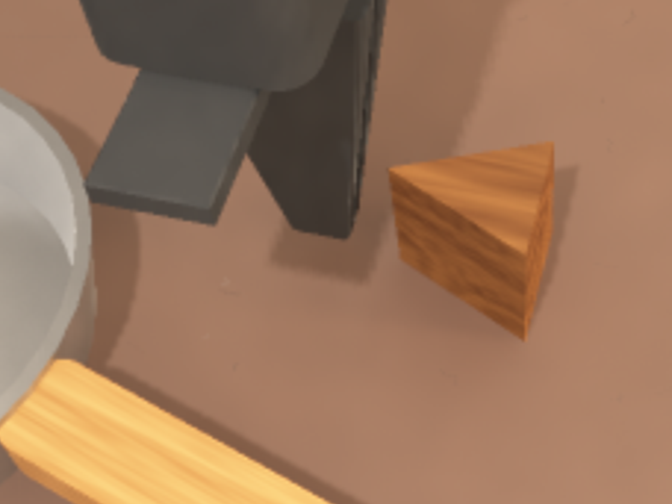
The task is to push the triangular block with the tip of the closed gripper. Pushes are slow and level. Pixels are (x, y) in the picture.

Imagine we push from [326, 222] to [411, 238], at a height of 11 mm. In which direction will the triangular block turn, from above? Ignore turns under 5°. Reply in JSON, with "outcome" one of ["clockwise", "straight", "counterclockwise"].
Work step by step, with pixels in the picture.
In the picture, it goes mostly right.
The center of mass is at [490, 234]. Projected to the push's height, it's at [491, 253].
The push's line passes through the center of mass.
Pushing right, through the center of mass, slides it with almost no turn.
Answer: {"outcome": "straight"}
